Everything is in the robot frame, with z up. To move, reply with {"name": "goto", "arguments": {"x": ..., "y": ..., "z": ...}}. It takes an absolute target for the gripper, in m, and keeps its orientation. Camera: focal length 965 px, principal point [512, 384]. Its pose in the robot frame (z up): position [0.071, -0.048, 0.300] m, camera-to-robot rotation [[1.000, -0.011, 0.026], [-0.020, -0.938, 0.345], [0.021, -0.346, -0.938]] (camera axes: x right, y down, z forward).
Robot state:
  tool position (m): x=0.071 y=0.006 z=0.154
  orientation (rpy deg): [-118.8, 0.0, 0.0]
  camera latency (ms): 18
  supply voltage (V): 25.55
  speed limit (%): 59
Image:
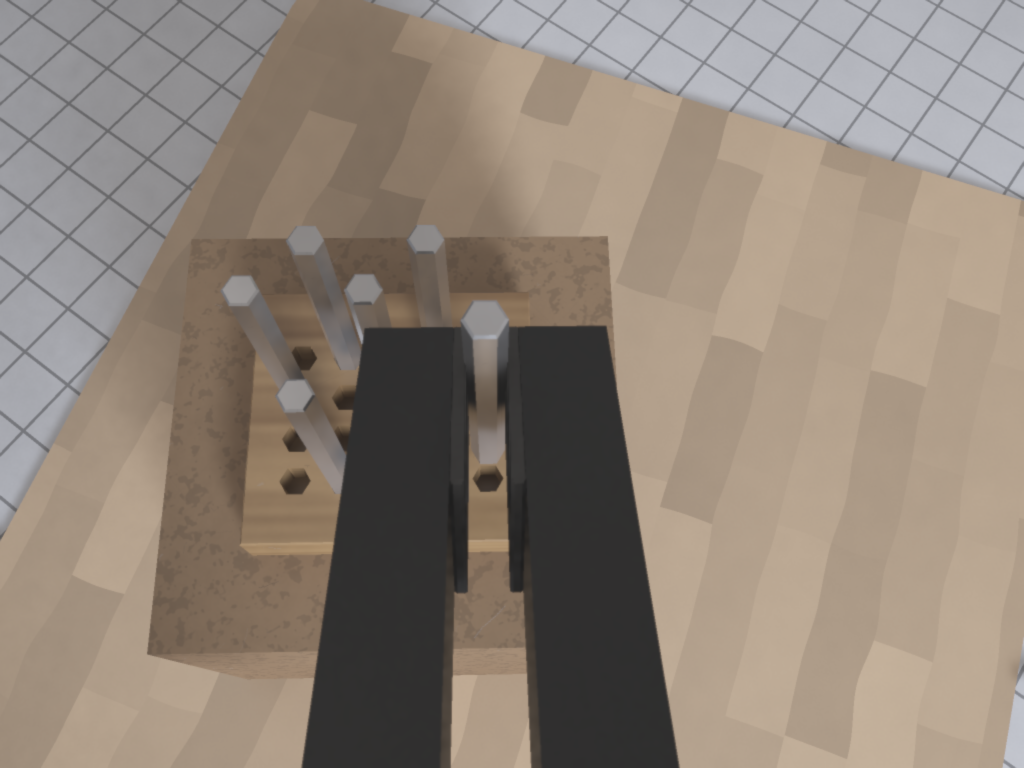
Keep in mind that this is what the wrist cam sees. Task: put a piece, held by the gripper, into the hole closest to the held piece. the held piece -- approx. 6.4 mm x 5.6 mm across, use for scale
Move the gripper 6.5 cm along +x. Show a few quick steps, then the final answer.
Now at x=0.071 y=0.006 z=0.154
Move by x=0.065 y=0.000 z=0.000
x: 0.071 + 0.065 = 0.136
y: 0.006 + 0.000 = 0.006
z: 0.154 + 0.000 = 0.154
Final answer: {"name": "goto", "arguments": {"x": 0.136, "y": 0.006, "z": 0.154}}

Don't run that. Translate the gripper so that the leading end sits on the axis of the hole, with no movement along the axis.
{"name": "goto", "arguments": {"x": 0.071, "y": 0.006, "z": 0.154}}
